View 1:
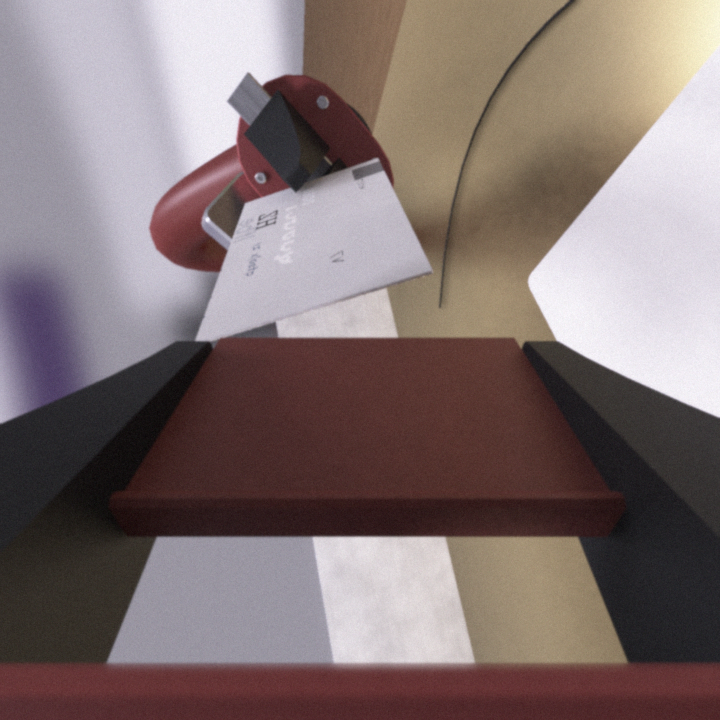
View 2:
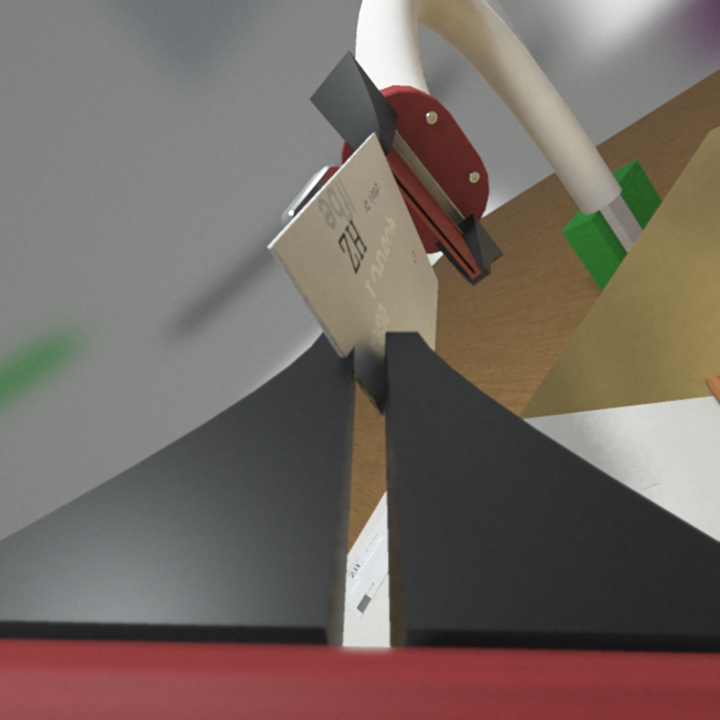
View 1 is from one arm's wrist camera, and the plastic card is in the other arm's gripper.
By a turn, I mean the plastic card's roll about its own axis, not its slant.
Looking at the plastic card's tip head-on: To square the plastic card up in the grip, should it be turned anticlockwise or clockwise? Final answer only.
anticlockwise
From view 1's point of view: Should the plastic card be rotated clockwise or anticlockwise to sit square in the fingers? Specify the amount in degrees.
27.5° anticlockwise
